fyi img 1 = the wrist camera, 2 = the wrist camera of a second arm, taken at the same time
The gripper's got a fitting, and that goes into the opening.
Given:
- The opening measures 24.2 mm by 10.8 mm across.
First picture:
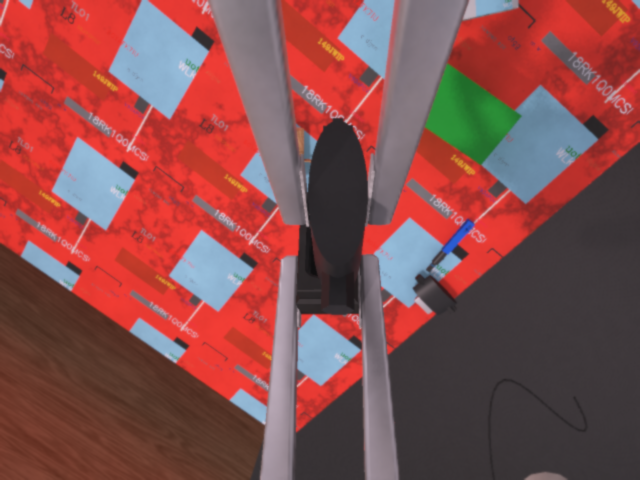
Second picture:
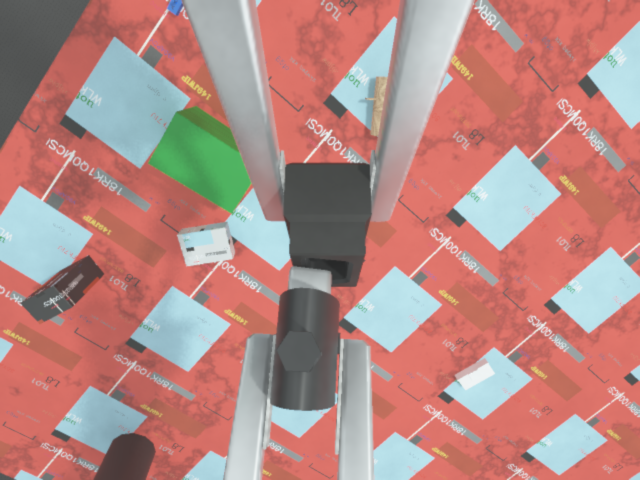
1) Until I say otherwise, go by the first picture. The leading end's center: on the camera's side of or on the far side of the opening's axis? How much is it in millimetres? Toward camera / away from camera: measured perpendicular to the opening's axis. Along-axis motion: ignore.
Far side, 0.1 mm
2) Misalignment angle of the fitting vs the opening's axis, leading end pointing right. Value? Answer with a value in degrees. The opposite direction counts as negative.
-4
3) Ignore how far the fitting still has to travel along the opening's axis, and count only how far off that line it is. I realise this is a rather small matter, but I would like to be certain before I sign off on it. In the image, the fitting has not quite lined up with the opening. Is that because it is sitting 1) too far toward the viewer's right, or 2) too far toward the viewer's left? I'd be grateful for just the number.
1
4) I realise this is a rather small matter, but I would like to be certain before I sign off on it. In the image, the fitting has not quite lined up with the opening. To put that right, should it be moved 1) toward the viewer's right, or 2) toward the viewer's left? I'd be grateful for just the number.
2
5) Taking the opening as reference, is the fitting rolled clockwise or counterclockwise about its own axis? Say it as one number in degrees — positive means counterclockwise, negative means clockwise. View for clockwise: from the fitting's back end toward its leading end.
0
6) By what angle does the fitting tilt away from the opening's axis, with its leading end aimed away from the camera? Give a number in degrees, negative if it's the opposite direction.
-2
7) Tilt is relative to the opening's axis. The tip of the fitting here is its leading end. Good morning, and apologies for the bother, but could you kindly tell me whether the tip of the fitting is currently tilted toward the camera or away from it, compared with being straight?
Toward
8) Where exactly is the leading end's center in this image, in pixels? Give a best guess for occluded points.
(337, 241)
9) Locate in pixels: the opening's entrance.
(325, 244)
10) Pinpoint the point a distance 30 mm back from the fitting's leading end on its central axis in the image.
(337, 187)
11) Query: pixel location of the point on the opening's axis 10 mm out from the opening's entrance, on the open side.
(322, 231)
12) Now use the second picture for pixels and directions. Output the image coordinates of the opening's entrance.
(327, 273)
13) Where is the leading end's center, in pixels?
(312, 277)
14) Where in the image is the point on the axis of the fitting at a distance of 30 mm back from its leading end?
(303, 398)
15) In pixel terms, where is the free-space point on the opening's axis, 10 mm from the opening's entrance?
(327, 311)
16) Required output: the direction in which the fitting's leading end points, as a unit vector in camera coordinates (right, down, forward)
[0.06, -0.95, 0.30]
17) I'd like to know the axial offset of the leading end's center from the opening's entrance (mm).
0.9 mm
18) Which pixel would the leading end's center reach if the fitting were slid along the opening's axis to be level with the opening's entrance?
(312, 274)
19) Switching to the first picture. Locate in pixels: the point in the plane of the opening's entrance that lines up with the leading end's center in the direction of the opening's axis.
(337, 242)
